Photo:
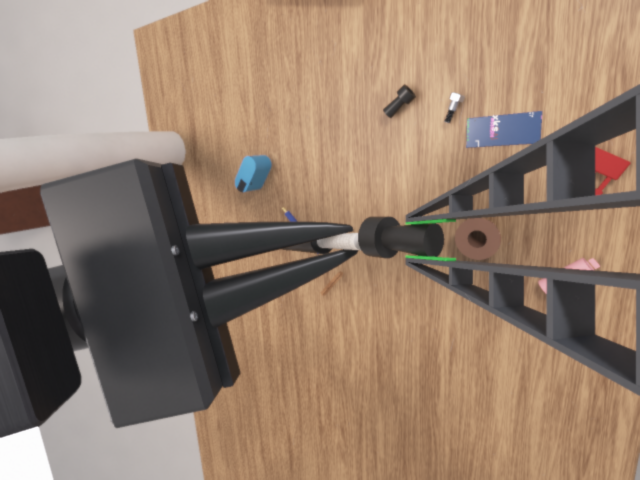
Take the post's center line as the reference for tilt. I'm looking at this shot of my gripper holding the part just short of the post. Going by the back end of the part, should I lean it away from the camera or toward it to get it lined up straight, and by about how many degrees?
Toward the camera, 20°
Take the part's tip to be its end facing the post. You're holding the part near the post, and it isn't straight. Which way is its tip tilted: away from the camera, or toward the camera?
toward
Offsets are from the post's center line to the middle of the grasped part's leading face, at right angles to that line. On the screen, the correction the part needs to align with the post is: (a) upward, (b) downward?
(b) downward
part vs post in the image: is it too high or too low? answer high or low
high
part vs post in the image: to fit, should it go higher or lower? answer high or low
low
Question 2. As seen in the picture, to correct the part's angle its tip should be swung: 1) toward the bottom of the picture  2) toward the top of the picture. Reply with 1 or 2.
1
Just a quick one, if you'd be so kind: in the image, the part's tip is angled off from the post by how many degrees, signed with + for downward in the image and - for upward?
-3°
